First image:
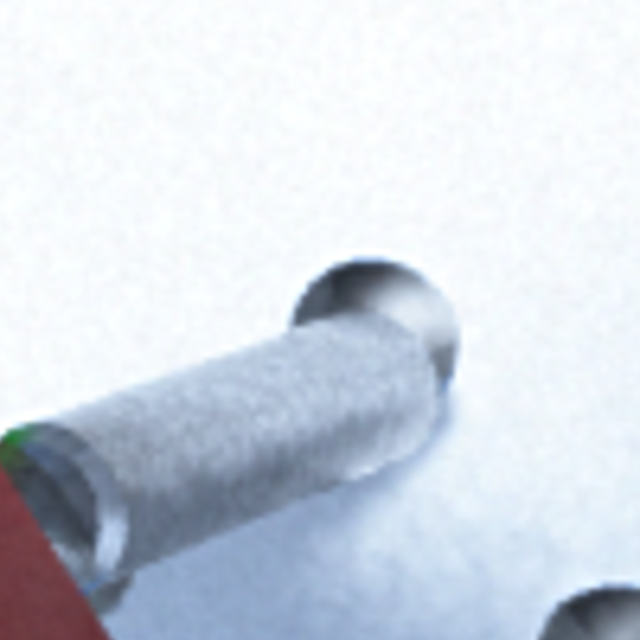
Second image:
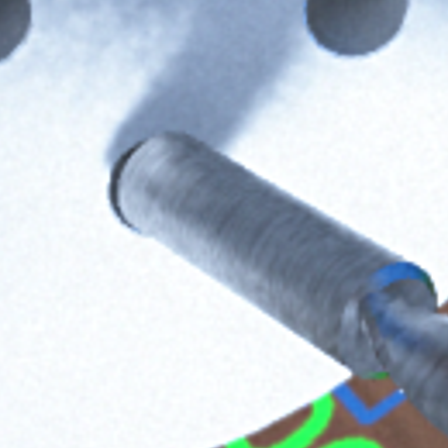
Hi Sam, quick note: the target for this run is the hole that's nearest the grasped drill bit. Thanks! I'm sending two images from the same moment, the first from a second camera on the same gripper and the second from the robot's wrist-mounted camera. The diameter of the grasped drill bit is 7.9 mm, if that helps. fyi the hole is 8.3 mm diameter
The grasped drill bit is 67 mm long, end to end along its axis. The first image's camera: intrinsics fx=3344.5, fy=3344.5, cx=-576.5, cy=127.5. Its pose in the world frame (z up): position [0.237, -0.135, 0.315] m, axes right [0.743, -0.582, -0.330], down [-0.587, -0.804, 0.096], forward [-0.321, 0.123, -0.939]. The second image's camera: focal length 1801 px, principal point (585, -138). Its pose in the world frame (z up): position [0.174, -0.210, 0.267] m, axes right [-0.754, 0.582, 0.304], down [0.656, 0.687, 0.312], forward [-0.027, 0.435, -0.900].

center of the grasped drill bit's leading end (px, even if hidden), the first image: (375, 383)
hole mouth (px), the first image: (372, 339)
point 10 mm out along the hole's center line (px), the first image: (346, 379)
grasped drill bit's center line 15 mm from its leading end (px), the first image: (220, 443)
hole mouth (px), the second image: (163, 187)
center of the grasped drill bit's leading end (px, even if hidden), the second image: (160, 179)
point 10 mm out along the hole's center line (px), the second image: (183, 245)
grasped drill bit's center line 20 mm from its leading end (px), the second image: (306, 269)
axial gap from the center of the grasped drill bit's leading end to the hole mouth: 2 mm
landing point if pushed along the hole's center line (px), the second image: (156, 167)
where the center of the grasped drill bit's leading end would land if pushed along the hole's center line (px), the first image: (380, 374)

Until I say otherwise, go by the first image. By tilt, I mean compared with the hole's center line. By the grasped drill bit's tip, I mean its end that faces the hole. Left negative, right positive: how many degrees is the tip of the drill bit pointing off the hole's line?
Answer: 21°

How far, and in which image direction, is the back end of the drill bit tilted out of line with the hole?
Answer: 21° to the left

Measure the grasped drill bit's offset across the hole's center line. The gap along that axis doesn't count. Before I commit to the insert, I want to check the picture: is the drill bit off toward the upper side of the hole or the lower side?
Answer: It's off toward the lower side in the picture.

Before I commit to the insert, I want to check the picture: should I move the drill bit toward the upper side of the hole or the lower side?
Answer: Move it toward the upper side in the picture.

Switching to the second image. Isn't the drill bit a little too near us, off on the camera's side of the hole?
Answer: Yes

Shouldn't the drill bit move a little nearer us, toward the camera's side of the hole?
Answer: No
